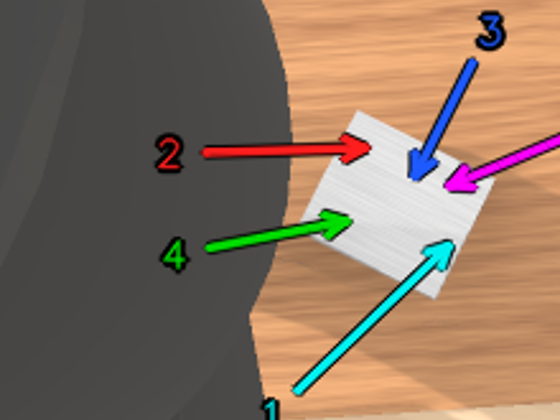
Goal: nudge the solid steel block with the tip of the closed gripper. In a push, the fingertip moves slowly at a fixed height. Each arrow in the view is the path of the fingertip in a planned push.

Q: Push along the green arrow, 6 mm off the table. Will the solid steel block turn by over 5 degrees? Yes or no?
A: No
